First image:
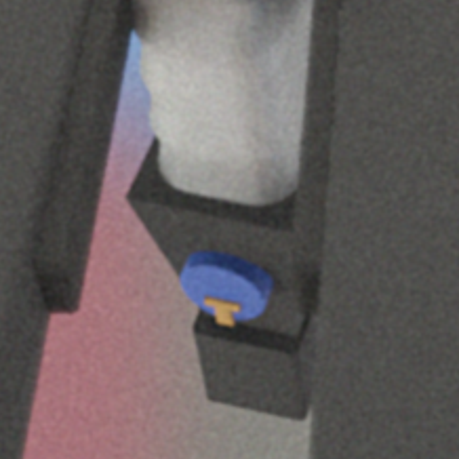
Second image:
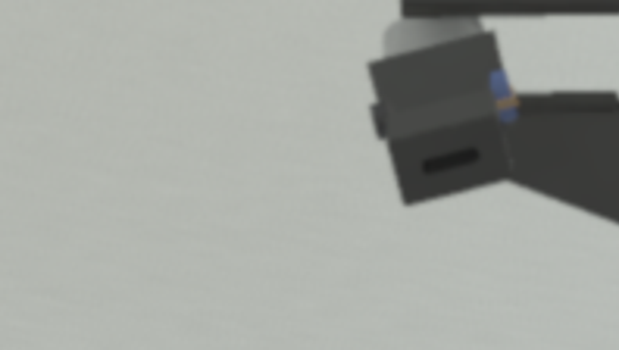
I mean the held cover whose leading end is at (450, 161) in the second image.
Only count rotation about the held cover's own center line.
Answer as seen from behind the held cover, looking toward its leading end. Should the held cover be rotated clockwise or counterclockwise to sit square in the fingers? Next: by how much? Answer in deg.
Counterclockwise, 14°
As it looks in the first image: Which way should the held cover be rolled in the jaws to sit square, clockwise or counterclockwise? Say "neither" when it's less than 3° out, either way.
Counterclockwise
